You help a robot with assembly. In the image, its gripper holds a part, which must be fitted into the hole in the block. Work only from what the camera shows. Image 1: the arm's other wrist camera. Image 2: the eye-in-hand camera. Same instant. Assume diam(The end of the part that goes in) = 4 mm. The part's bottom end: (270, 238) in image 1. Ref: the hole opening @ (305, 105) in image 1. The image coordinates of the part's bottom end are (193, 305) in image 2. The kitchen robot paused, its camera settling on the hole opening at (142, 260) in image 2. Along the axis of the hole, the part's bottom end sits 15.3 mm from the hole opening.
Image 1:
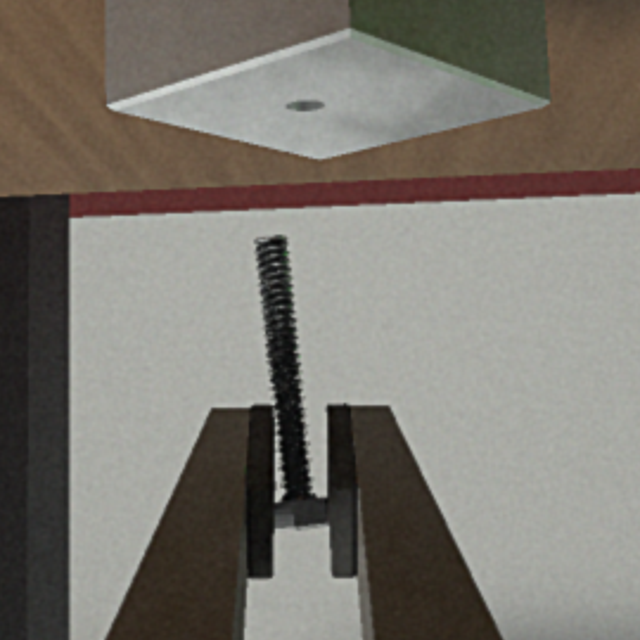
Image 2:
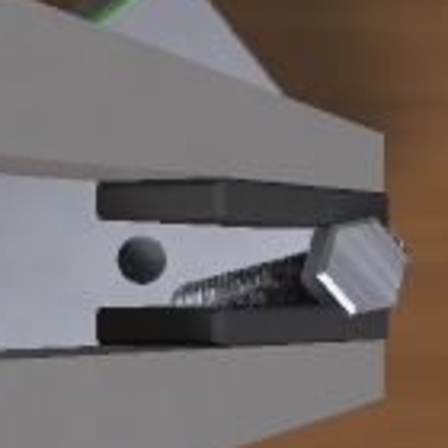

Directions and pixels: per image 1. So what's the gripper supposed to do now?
Swing the part's tail end 5 degrees left, pivoting on its tip. Move the part 4.3 mm right and 1.3 mm away from the camera. Then slide it straight in.
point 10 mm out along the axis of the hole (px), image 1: (308, 192)
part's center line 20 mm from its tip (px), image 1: (290, 421)
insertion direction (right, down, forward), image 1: [-0.03, -0.98, 0.18]
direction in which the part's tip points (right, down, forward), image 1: [-0.11, -0.98, 0.18]
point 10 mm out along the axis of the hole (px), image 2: (184, 256)
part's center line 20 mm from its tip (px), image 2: (296, 281)
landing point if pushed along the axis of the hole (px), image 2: (127, 307)
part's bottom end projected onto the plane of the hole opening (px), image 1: (266, 103)
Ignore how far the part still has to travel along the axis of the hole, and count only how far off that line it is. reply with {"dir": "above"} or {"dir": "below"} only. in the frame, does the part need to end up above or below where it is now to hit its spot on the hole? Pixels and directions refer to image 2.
{"dir": "above"}
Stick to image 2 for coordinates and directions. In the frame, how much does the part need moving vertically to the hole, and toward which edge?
4.2 mm, toward the top edge
